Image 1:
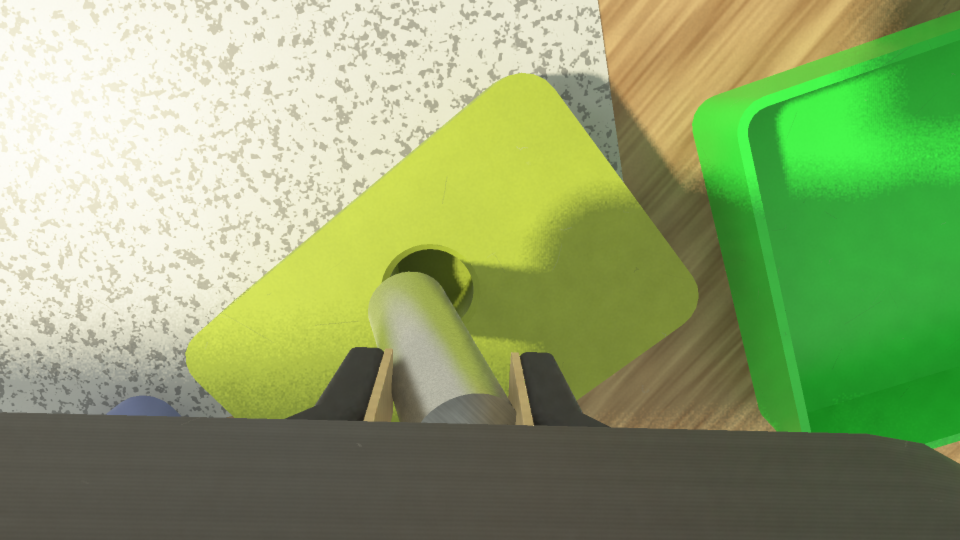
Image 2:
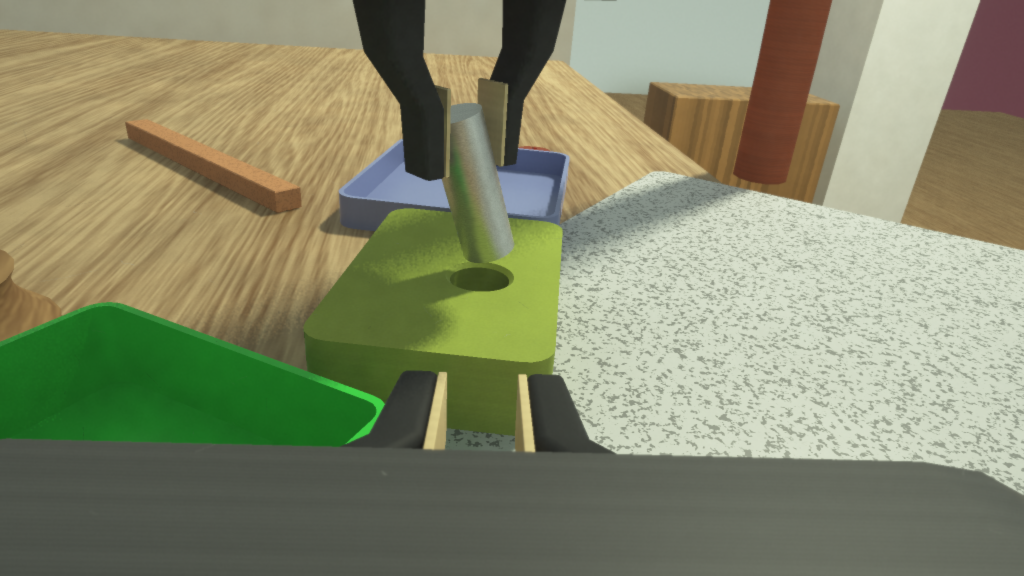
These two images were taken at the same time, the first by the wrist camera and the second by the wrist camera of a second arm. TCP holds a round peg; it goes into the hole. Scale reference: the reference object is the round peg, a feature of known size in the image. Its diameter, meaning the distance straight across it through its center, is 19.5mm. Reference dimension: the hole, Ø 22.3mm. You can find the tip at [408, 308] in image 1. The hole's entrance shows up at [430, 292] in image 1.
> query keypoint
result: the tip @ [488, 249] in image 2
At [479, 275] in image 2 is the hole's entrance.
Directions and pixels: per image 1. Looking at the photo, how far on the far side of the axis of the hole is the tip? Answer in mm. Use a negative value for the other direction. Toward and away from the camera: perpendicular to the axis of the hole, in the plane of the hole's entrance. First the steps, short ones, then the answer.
Image 1: tip at [408, 308], hole at [430, 292]
Image 2: tip at [488, 249], hole at [479, 275]
Let g be the gap along the axis, d the offset away from image 1's camera, and s the offset to the right in image 1
s ≈ -4.6 mm
In image 1 it looks 4.8 mm out along the axis: 0.32 g + 0.95 d + 0.04 s = 4.8
In image 2 it looks 10.2 mm out along the axis: 0.9 g + 0.37 d - 0.23 s = 10.2
Solving: g = 9.3 mm, d = 2.1 mm
Answer: 2.1
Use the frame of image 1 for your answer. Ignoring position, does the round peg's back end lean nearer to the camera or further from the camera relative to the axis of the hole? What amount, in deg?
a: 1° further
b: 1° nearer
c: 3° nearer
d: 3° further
d
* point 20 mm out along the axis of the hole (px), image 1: [426, 320]
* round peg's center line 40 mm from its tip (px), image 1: [448, 400]
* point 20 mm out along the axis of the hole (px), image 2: [482, 225]
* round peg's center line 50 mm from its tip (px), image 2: [455, 121]
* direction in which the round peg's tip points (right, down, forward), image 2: [0.20, 0.82, 0.54]
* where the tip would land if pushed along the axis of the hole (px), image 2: [487, 271]
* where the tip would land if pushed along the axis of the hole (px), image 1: [411, 296]
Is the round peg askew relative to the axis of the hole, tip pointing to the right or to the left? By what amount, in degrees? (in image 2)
right, 16°
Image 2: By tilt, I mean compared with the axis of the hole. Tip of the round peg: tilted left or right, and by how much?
Right by 16°
